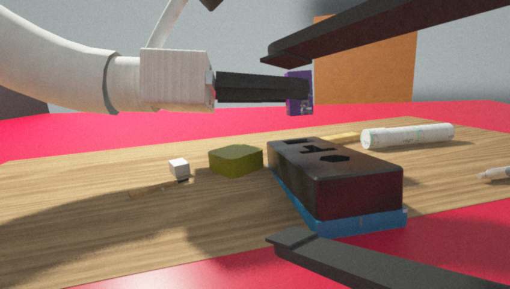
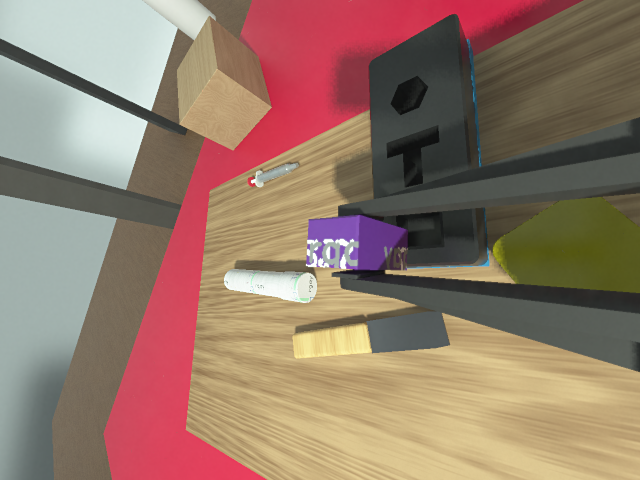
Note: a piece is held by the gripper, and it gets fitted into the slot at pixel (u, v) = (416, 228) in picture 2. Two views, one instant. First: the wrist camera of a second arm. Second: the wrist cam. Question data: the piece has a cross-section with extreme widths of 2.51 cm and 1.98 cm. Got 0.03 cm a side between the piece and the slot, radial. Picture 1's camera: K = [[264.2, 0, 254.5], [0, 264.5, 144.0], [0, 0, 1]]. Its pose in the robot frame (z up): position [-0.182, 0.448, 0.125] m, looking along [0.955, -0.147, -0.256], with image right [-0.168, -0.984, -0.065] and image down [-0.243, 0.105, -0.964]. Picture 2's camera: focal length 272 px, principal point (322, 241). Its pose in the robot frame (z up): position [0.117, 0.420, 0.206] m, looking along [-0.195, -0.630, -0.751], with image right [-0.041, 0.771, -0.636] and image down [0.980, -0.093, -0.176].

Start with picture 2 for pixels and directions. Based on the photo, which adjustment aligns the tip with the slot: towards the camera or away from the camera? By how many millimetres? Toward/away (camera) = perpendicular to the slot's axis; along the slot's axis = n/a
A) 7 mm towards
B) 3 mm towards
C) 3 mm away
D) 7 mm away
B

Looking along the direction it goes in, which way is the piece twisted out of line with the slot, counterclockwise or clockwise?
It's twisted 5° clockwise out of line.

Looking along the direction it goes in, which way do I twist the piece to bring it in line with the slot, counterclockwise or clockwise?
Twist it 5° counterclockwise.

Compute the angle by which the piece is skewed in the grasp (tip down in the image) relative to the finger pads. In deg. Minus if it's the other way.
7
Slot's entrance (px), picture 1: (298, 141)
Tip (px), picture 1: (299, 115)
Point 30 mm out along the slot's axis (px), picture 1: (296, 112)
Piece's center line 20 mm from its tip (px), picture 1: (298, 96)
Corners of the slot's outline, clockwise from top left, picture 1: (283, 141), (306, 138), (313, 141), (289, 144)
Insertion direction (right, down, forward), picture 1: [0.08, 0.98, 0.18]
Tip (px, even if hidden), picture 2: (384, 250)
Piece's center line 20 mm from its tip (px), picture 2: (364, 247)
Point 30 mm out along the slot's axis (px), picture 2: (393, 220)
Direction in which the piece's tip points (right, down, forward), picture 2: [0.64, 0.09, 0.77]
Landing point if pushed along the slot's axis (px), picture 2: (405, 253)
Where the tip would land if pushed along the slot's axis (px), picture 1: (300, 138)

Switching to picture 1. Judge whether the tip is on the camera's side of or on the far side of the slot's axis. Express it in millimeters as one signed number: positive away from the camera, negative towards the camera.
16

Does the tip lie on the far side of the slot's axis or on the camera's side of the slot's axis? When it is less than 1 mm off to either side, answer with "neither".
Far side

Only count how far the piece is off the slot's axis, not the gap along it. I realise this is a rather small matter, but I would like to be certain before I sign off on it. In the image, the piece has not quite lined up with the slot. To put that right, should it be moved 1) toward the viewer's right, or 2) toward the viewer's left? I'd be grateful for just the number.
2

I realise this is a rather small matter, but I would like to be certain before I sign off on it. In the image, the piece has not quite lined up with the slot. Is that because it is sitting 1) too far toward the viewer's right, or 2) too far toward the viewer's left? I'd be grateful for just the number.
1
